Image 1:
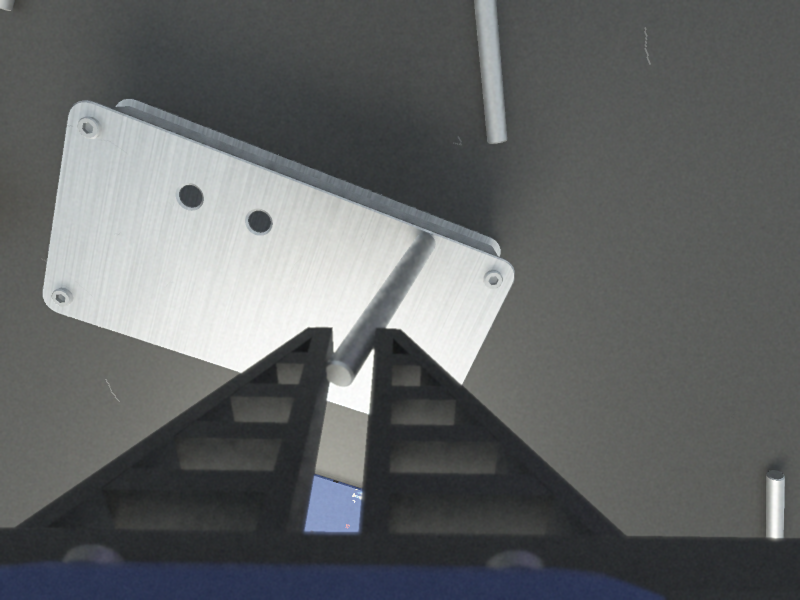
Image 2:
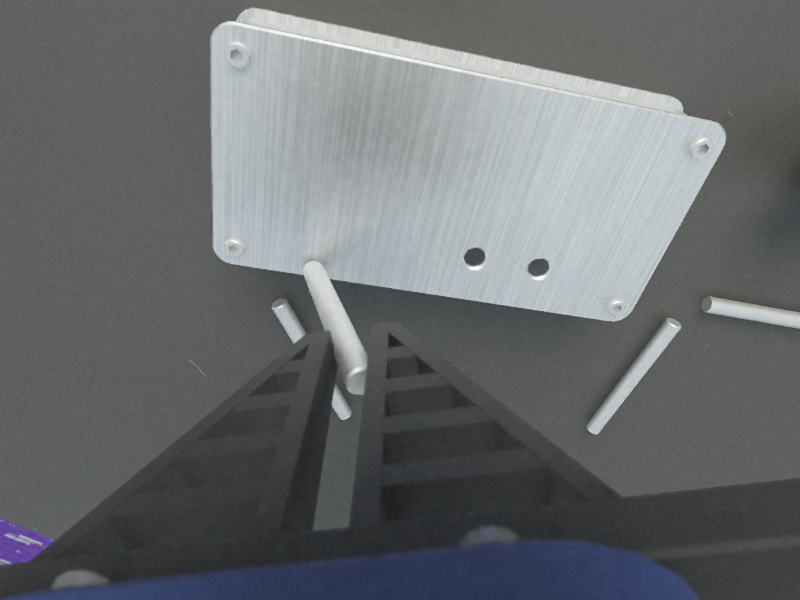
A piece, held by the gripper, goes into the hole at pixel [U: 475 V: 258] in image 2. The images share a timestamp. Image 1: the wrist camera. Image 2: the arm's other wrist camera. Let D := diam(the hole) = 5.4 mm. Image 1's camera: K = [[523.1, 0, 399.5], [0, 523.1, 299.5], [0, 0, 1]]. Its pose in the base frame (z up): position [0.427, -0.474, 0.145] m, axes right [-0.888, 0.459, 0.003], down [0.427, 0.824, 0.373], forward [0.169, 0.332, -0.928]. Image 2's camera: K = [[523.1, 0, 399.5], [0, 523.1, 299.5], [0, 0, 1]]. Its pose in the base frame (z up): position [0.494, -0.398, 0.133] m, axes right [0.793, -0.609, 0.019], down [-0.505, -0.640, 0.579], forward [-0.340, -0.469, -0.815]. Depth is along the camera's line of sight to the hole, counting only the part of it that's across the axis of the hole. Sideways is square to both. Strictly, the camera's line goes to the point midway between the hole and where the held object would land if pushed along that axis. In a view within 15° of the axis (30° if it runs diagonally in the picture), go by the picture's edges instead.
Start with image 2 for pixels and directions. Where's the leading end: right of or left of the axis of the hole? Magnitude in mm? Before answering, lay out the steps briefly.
Leading end at (313, 270), hole at (475, 258)
Gap along the axis ≈ 0.9 mm
Pushed straight in, it lands at (313, 268)
Its miss has a component of 161.5 px left
Scale that way ≈ 4.03 px/mm
Offset = 161.5 / 4.03 = 40.1 mm
Answer: Left, 40.1 mm

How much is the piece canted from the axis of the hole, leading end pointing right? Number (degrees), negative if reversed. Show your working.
Leading end at (313, 270)
50 mm back along its center line: (357, 372)
If it were straight, that would be at (279, 427)
The difference has a component of 82.6 px right
At about 6.01 px/mm, that's 82.6 / 6.01 = 13.7 mm
Its rear end leans asin(13.7 / 50) = 16° that way, so its leading end points left
Answer: -16

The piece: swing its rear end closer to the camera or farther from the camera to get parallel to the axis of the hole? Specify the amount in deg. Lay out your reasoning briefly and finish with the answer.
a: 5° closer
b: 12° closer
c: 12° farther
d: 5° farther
If it were straight, the piece would be seen about 33° from end-on
It's seen about 21° from end-on
Its rear end leans 33 - 21 = 12° closer to the camera, so its leading end points farther from the camera
Answer: c
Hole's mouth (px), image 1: (258, 222)
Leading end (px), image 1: (425, 242)
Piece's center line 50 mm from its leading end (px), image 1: (345, 364)
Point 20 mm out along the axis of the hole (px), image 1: (234, 245)
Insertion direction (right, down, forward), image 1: [0.00, -0.37, 0.93]
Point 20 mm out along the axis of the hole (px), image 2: (487, 306)
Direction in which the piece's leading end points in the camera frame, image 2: [-0.29, -0.38, 0.88]
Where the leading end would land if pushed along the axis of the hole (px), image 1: (425, 241)
